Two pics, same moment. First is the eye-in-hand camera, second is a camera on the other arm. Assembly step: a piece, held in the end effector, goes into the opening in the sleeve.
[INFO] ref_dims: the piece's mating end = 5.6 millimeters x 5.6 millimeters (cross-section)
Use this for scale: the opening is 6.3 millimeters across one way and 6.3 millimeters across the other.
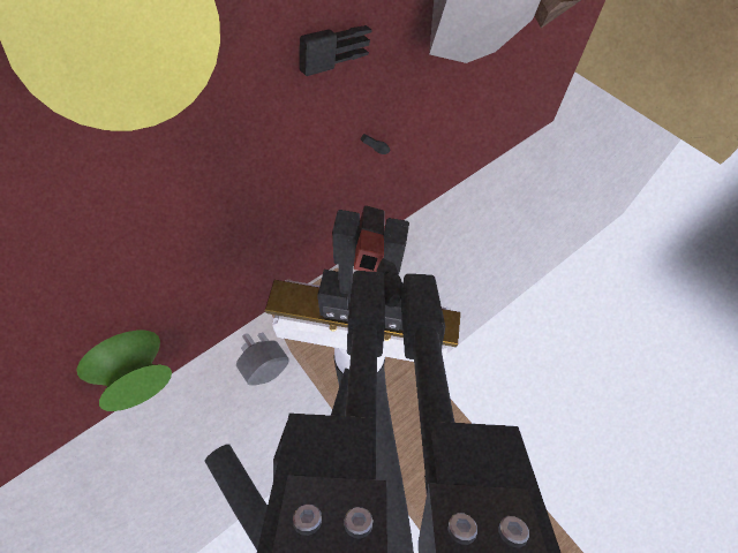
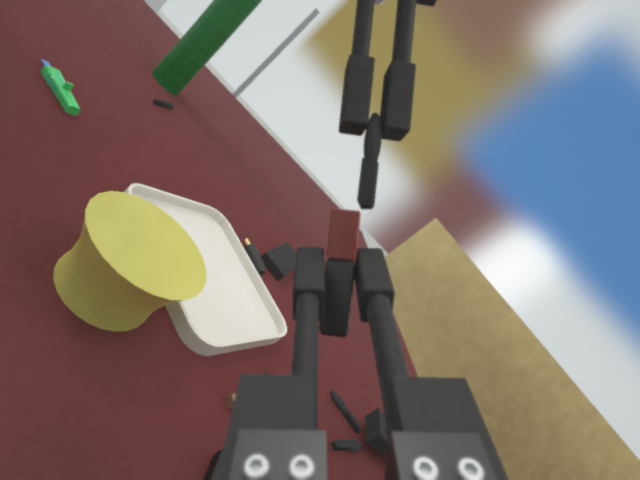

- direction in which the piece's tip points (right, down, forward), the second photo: [-0.14, 0.94, -0.31]
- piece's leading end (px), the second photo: (365, 207)
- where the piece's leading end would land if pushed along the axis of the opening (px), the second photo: (364, 213)
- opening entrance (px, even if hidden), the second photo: (346, 211)
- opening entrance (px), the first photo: (368, 262)
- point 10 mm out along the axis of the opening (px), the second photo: (349, 184)
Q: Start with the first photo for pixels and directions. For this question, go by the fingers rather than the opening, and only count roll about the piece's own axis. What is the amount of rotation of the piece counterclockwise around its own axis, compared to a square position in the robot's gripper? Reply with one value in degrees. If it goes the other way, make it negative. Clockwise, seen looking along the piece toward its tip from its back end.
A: -23
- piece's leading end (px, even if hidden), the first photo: (385, 265)
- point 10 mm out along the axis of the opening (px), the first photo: (367, 275)
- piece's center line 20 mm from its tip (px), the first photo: (389, 281)
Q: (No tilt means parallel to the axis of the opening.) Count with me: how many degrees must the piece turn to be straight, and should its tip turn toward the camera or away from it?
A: 15 degrees, toward the camera.
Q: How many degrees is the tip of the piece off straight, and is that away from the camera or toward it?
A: 15°, away from the camera
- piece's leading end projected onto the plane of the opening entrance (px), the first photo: (385, 262)
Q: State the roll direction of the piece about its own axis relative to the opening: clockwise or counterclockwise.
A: clockwise
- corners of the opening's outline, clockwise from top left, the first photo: (363, 254), (377, 258), (373, 270), (359, 266)
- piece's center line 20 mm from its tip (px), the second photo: (370, 159)
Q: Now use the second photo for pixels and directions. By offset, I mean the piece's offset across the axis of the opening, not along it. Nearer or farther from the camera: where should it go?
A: nearer
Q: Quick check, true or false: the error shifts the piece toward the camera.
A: False
